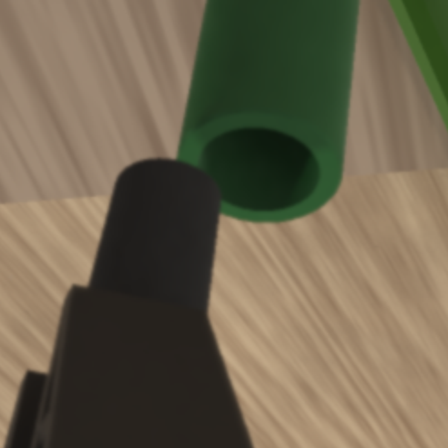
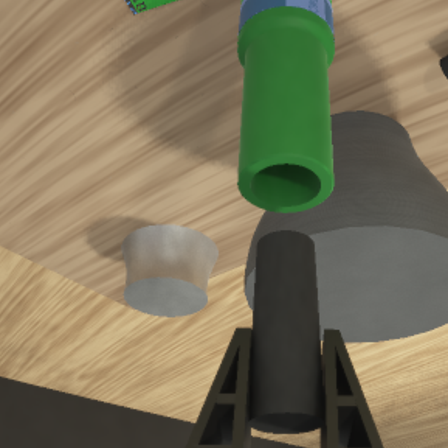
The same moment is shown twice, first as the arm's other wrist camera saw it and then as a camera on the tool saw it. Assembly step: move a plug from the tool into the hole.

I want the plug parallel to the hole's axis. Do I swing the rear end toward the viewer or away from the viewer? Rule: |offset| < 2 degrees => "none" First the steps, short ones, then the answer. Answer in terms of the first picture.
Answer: Leading end at (167, 195)
10 mm back along its center line: (153, 268)
If it were straight, that would be at (153, 268)
The difference has a component of 0.0 px toward the viewer
At about 5.79 px/mm, that's 0.0 / 5.79 = 0.0 mm
Its rear end leans asin(0.0 / 10) = 0° that way
=> none
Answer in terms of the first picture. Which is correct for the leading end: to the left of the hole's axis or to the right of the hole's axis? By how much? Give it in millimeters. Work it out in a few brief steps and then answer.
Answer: Leading end at (167, 195), hole at (258, 171)
Gap along the axis ≈ 7.9 mm
Pushed straight in, it lands at (177, 141)
Its miss has a component of 84.3 px to the left
Scale that way ≈ 8.89 px/mm
Offset = 84.3 / 8.89 = 9.5 mm
=> 9.5 mm left
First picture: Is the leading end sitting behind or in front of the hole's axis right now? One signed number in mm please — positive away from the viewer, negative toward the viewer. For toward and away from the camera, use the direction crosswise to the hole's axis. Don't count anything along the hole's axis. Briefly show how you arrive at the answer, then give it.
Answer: The first picture: leading end at (167, 195), hole at (258, 171)
The second picture: leading end at (285, 246), hole at (285, 186)
Let g be the gap along the axis, d the offset away from the first picture's camera, and s the offset to the right in the first picture
s ≈ -9.5 mm
In the first picture it looks 3.8 mm out along the axis: 0.74 g + 0.67 d + 0.03 s = 3.8
In the second picture it looks 0.0 mm across the axis (right is positive): 0.96 d - 0.27 s = 0.0
Solving: g = 7.9 mm, d = -2.7 mm
=> -2.7
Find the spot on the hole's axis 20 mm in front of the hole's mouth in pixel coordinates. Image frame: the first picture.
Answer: (237, 313)
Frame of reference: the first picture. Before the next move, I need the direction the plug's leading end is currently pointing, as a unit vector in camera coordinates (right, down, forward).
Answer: [0.15, -0.85, 0.50]
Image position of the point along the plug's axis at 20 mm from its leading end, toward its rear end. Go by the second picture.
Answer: (286, 335)
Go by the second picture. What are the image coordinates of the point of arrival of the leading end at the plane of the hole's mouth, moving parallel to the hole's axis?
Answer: (285, 214)
